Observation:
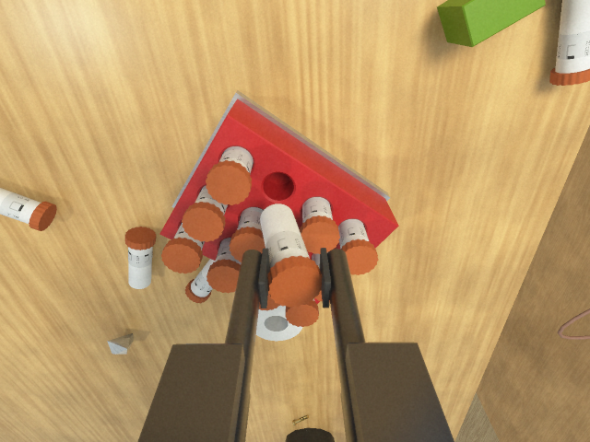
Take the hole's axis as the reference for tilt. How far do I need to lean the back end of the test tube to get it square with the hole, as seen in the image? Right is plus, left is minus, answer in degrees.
-11°

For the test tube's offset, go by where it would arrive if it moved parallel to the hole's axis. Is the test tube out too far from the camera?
Yes
